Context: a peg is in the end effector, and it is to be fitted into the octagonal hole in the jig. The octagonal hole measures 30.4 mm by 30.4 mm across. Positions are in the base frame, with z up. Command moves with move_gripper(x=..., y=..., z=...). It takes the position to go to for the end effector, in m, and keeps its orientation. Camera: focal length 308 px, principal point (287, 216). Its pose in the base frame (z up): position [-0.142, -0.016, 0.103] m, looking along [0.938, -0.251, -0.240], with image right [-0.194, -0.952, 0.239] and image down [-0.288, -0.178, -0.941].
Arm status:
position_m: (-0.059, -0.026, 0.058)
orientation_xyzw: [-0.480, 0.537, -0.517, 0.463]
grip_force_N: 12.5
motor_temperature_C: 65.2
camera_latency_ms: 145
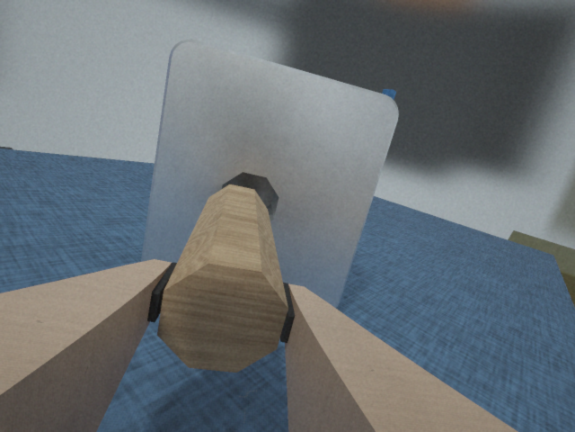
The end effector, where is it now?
(-0.059, -0.026, 0.058)
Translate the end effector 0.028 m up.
move_gripper(x=-0.059, y=-0.026, z=0.086)
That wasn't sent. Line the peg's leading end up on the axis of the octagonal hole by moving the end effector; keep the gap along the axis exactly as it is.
move_gripper(x=-0.060, y=-0.031, z=0.063)
